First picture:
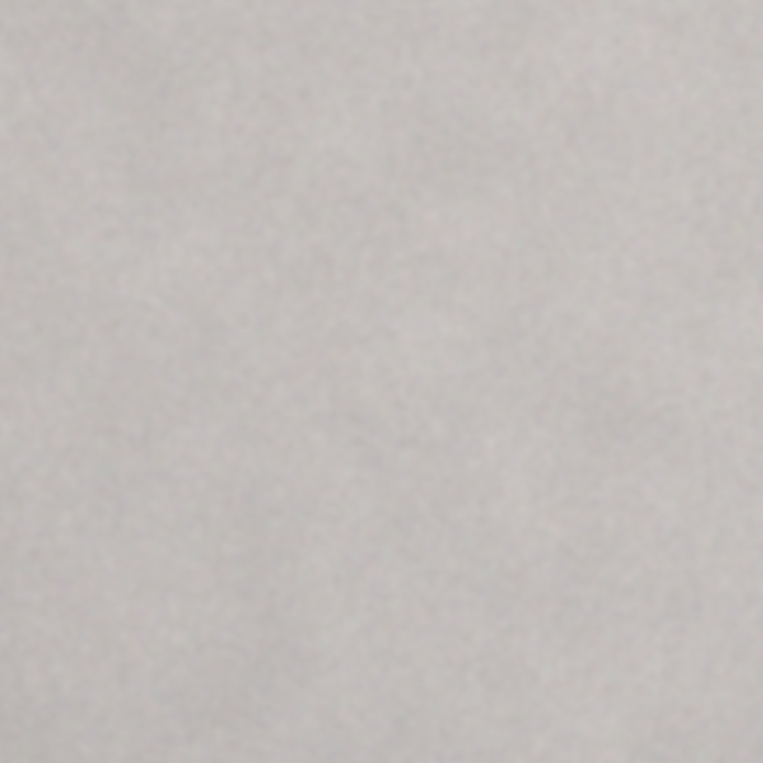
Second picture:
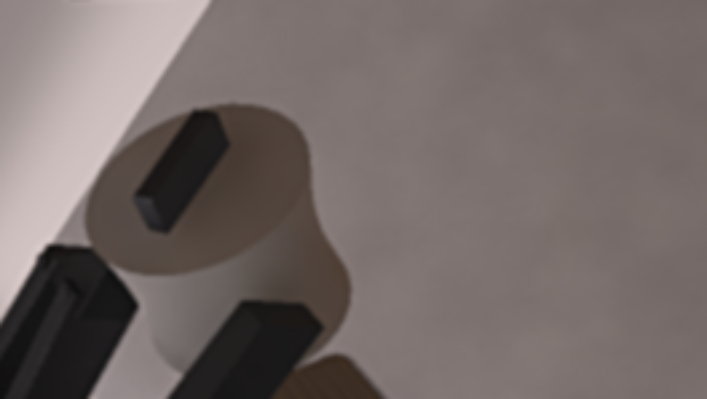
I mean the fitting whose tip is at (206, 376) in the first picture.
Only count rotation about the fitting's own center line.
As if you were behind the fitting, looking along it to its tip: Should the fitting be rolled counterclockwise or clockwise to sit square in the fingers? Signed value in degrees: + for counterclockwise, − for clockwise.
32

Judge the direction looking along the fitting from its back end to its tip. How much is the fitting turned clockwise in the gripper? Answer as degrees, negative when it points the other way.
32

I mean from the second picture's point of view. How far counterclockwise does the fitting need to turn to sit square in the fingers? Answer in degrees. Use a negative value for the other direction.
-32

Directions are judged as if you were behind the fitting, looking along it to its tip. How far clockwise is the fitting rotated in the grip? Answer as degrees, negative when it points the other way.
32
